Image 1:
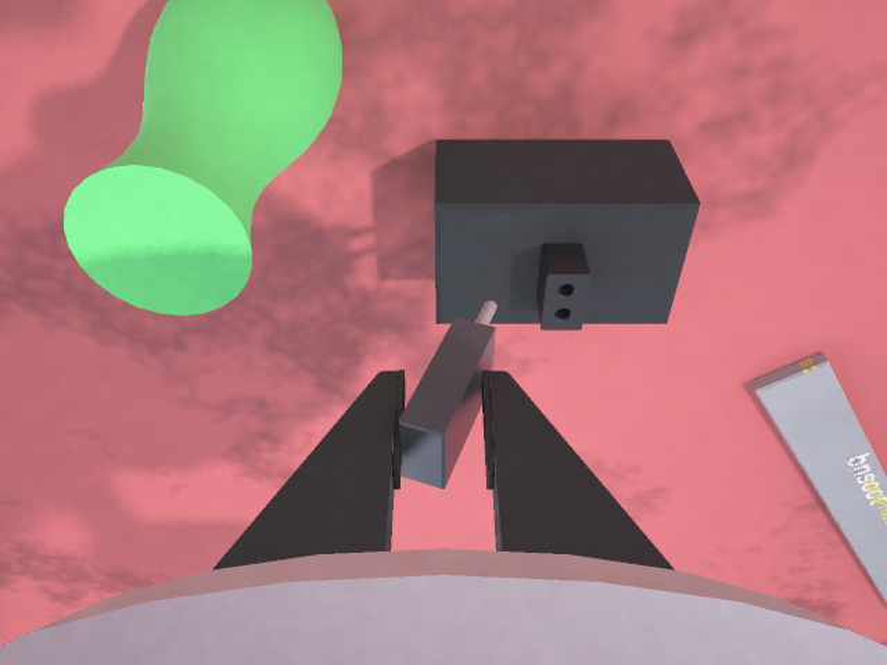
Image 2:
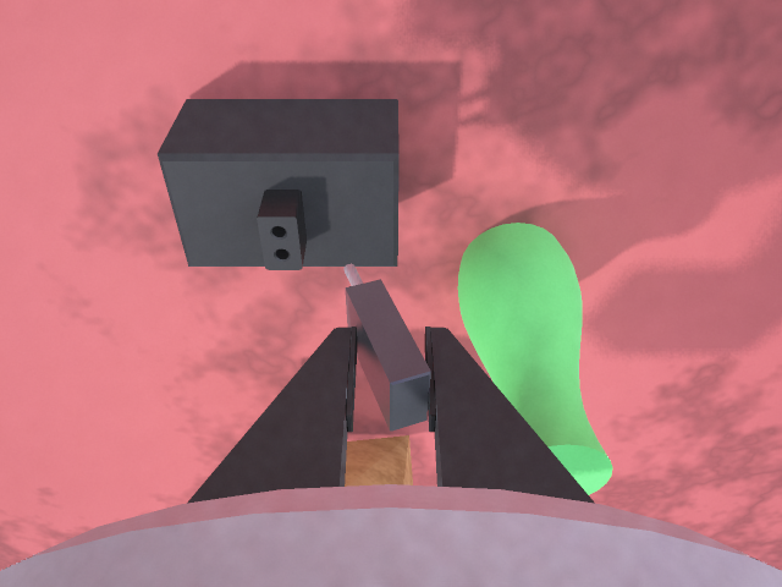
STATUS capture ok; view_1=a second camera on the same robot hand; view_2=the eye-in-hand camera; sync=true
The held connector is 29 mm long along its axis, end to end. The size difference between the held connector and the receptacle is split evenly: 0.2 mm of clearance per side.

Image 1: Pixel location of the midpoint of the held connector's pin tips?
[489, 318]
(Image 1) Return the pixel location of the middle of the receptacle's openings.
[565, 303]
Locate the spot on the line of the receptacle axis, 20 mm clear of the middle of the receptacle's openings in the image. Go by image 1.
[582, 393]
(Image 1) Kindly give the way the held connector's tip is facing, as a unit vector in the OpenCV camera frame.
[0.35, -0.63, 0.70]
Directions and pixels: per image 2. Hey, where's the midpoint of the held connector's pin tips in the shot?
[349, 279]
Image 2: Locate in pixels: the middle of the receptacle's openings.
[280, 244]
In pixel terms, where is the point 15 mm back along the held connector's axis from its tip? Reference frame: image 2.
[378, 338]
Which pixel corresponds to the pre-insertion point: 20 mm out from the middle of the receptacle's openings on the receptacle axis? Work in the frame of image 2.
[263, 323]
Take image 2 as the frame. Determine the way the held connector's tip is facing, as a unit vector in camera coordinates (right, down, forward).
[-0.35, -0.63, 0.69]
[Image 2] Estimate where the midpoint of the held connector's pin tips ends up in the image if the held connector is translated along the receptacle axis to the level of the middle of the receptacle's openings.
[351, 255]
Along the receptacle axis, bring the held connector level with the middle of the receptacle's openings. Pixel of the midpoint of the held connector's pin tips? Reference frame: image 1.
[488, 291]
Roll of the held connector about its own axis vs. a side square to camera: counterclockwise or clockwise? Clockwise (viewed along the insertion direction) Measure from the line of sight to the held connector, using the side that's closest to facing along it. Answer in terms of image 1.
Counterclockwise
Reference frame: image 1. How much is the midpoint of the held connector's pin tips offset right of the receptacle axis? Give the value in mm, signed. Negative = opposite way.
-12.0
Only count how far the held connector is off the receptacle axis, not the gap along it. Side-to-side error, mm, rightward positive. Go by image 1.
-12.0 mm
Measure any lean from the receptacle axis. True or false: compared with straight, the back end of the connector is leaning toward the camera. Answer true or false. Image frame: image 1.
true
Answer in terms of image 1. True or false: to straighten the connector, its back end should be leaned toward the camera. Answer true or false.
false
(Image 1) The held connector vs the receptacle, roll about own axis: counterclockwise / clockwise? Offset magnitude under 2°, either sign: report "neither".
neither
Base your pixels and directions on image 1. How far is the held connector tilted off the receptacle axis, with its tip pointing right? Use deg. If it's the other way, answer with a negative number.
20
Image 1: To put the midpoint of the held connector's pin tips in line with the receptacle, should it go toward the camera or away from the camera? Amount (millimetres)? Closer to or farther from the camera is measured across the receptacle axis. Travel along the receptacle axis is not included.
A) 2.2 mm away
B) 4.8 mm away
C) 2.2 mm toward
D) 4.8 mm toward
B
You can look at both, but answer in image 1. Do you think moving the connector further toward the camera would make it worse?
Yes
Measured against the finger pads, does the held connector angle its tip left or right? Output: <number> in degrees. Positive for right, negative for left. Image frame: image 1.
20
